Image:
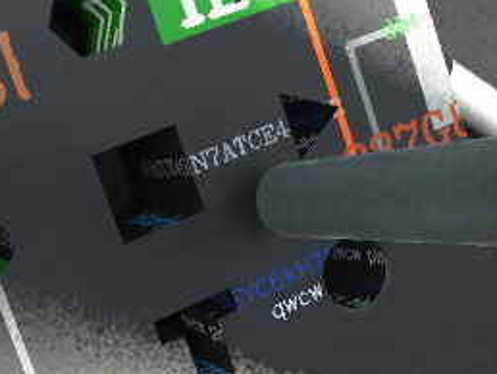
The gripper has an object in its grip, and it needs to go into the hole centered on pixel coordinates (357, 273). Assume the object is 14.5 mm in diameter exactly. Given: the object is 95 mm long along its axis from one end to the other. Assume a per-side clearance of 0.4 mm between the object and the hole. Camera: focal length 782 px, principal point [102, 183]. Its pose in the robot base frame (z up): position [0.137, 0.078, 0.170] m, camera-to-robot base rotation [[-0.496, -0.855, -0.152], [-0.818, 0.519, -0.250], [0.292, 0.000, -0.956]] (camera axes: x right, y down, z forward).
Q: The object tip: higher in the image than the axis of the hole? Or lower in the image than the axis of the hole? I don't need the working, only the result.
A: Higher
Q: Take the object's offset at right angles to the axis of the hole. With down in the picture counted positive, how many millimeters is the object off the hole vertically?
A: -13.2 mm
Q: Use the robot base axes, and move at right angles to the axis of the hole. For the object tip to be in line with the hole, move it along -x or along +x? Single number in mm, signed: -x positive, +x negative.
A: +23.9
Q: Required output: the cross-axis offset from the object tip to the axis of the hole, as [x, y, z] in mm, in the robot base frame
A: [-23.9, -8.9, 0.0]
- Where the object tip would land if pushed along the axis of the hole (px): [273, 199]
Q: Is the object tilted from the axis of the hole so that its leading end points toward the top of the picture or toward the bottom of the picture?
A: Down
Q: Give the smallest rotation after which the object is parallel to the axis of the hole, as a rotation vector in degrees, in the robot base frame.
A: [-1, -2, 0]
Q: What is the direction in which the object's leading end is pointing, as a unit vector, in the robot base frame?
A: [-0.04, 0.02, -1.00]
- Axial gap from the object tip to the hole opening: 6.1 mm
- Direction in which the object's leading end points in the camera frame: [-0.29, 0.04, 0.96]
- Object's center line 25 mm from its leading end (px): [365, 196]
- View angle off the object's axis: 30°
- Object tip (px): [288, 199]
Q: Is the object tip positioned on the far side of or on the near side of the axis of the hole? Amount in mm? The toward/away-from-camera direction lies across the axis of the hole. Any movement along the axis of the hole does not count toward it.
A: Near side, 21.9 mm
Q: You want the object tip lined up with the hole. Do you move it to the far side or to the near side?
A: Far side
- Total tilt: 2°
